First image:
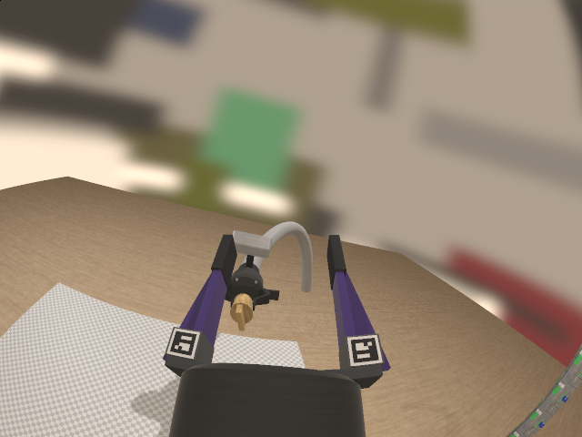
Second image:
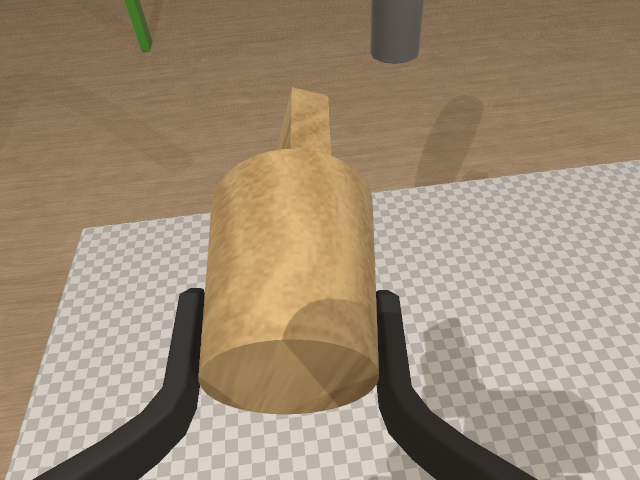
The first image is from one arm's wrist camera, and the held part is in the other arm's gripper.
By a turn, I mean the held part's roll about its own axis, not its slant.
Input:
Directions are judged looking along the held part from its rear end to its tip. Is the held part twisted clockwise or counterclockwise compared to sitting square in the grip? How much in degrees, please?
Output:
Clockwise, 12°
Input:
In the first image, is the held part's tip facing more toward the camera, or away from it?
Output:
Toward
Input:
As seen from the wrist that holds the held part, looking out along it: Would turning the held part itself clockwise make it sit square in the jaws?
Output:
No
